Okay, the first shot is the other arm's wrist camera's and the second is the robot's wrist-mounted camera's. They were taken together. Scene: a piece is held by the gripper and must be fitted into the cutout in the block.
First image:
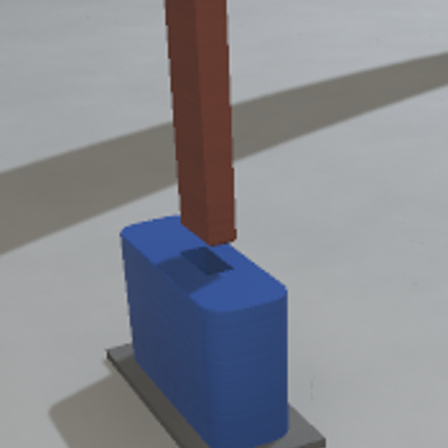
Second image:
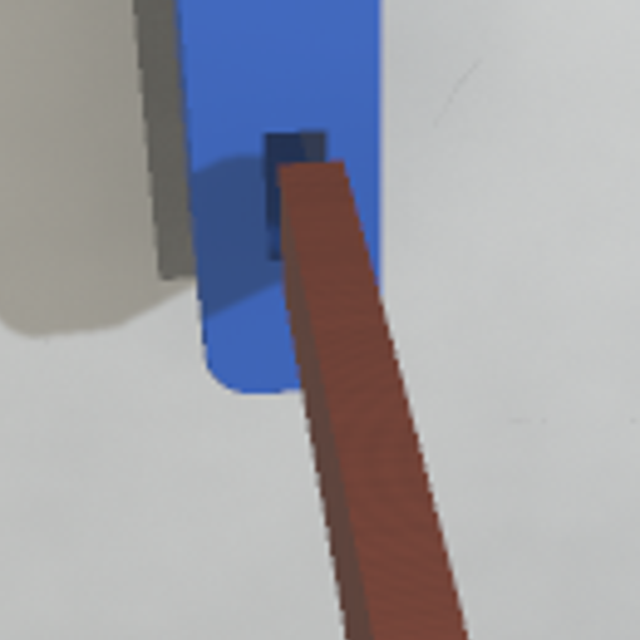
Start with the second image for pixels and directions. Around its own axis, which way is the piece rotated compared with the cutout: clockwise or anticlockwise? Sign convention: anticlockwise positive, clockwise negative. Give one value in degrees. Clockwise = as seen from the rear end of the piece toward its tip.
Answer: 0
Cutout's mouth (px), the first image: (205, 260)
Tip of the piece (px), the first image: (208, 234)
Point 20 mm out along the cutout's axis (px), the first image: (201, 189)
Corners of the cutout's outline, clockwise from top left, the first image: (178, 252), (205, 245), (234, 269), (206, 275)
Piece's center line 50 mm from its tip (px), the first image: (196, 37)
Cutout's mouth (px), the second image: (297, 196)
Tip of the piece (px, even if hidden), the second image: (311, 224)
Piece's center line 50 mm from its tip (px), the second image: (365, 465)
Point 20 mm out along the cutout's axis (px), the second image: (314, 275)
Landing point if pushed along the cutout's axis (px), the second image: (305, 196)
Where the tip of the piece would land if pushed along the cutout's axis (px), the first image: (209, 259)
